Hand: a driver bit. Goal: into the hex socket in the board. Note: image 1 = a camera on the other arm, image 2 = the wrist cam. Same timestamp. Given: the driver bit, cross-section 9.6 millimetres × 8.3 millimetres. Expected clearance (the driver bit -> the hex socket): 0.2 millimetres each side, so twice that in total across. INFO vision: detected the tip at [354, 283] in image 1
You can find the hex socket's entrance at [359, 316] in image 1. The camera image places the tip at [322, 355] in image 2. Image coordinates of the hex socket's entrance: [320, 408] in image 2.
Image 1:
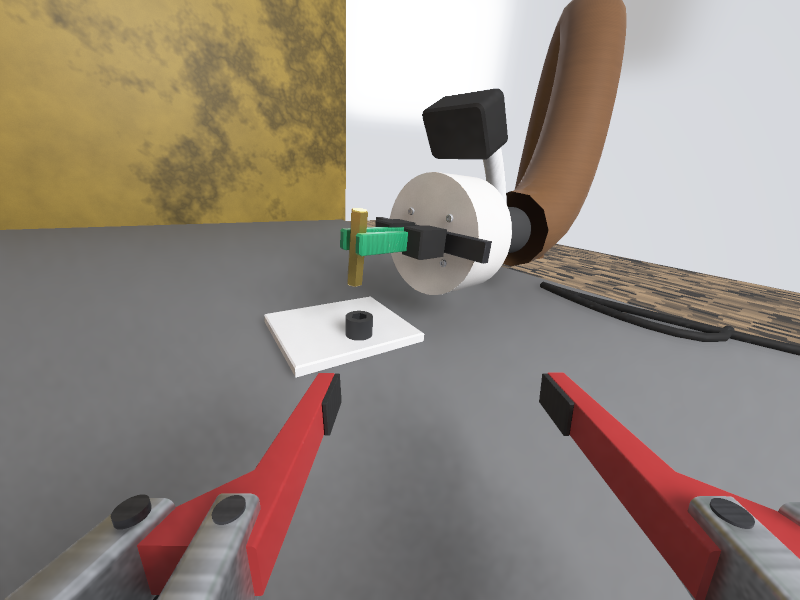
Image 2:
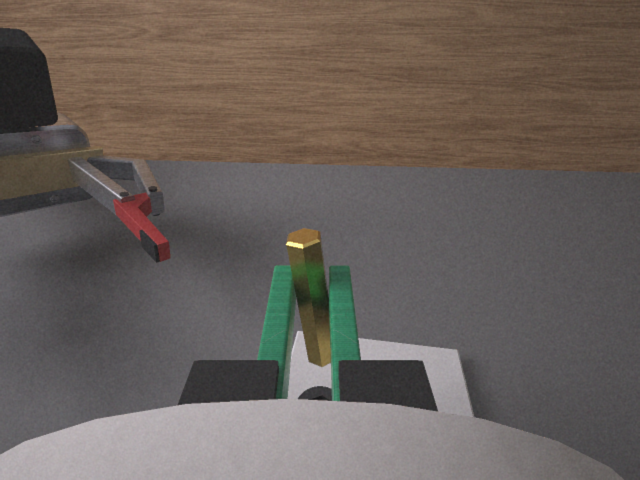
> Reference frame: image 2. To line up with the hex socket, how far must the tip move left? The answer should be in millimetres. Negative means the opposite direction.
+1
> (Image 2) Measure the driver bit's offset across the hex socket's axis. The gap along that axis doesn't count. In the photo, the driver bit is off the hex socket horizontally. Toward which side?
The right side
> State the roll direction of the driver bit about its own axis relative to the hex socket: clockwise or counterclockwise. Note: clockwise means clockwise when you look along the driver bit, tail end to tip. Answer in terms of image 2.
counterclockwise
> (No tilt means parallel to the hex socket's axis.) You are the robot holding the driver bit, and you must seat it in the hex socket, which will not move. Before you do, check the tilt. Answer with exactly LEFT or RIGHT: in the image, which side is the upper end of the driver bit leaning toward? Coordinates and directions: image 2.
LEFT
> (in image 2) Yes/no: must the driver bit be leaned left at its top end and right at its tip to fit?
no
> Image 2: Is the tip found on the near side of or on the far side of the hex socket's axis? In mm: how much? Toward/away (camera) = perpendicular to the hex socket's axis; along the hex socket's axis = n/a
4 mm to the far side
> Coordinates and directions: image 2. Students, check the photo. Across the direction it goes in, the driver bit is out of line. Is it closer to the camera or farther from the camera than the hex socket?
Farther
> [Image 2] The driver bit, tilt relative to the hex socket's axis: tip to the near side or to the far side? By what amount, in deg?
1° to the near side
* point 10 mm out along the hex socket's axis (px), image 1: [359, 301]
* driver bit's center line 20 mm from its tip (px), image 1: [356, 251]
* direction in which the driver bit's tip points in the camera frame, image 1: [-0.13, 0.88, 0.46]
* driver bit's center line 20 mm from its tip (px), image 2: [314, 307]
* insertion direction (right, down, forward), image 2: [0.00, 0.85, 0.52]
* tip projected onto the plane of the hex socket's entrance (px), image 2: [321, 398]
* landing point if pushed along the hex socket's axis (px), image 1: [353, 317]
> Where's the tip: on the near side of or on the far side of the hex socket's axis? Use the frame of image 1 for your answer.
near side
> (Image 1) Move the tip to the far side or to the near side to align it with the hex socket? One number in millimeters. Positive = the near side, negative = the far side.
-2
